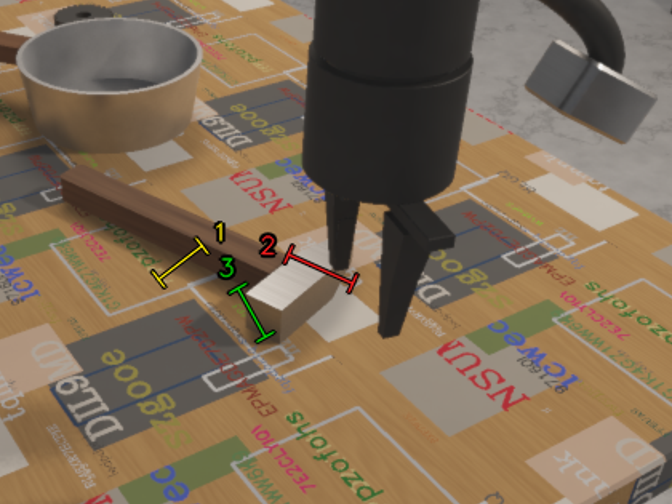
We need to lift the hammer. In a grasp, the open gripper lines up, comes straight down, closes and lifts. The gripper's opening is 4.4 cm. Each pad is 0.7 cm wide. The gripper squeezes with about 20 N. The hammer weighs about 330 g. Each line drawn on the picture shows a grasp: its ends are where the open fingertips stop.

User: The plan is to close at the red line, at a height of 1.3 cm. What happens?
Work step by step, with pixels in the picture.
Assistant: Open fingertips: (288, 254) and (352, 283)
Way in: clear.
The fingers overlap it by 1.0 cm from their tips.
Width at the pads: 2.1 cm
Once gripped, the pads press on it about 15° from head-on.
Weight: about 330 g
Center of mass: (285, 279), 2.3 cm horizontally from the middle of where it's gripped
The pads can hold that.
Answer: It's held firmly, and lifts cleanly.
